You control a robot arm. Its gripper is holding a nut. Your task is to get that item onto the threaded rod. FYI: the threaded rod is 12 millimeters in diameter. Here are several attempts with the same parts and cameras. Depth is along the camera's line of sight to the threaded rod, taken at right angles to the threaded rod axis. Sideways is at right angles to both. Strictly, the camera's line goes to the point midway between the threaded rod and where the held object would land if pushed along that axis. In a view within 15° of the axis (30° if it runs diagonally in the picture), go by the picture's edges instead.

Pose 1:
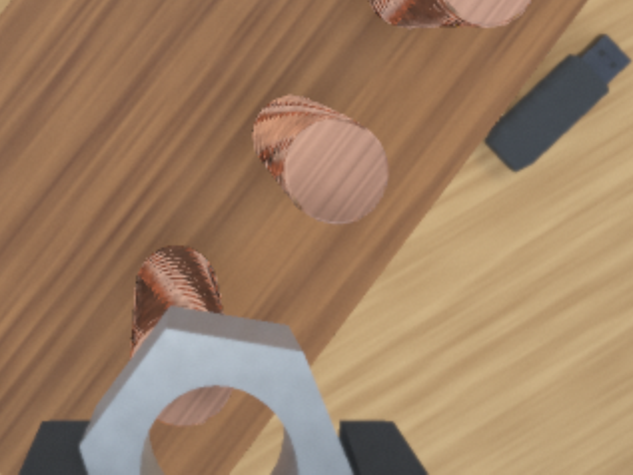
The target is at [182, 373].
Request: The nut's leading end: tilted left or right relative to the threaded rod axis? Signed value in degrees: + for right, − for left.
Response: +1.9
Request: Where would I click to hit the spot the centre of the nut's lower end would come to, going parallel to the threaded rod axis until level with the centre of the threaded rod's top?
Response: [207, 365]

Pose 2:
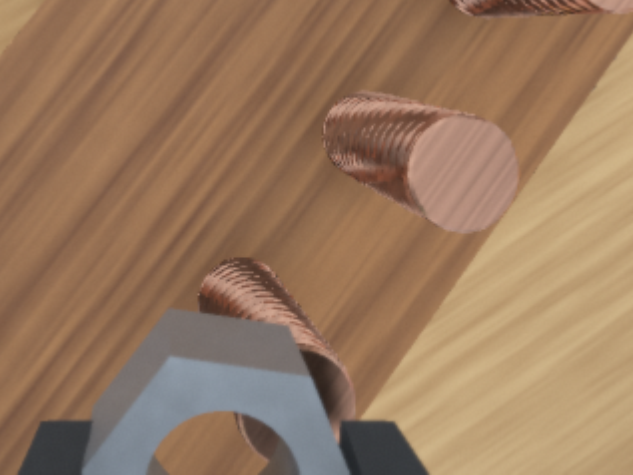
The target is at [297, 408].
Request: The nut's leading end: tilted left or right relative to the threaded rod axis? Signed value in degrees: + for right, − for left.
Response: +4.6
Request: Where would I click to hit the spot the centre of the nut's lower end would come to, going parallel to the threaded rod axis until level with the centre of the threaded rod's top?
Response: [210, 412]

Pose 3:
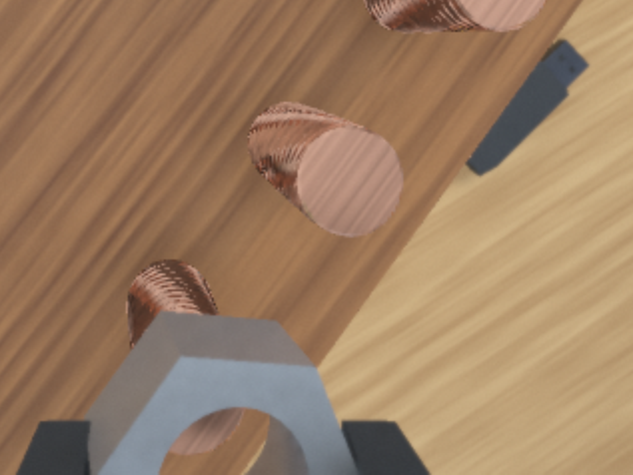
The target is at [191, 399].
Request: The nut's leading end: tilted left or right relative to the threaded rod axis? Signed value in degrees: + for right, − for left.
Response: -5.3
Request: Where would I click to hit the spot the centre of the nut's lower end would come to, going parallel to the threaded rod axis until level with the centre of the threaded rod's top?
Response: [194, 381]

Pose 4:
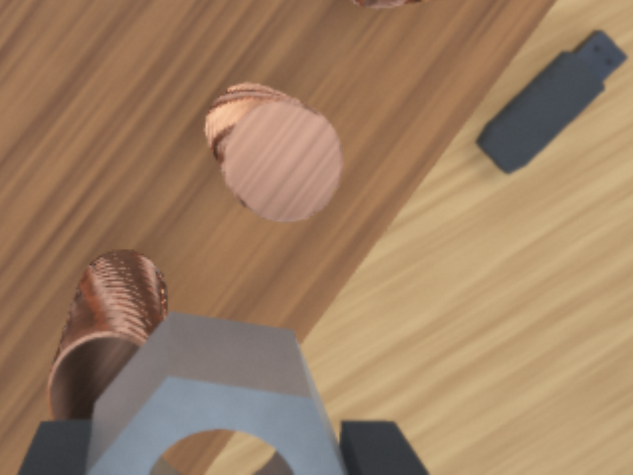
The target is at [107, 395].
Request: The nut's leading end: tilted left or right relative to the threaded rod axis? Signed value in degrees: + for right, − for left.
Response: +1.9
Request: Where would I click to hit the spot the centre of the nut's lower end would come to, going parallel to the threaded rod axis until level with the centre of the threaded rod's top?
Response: [214, 407]
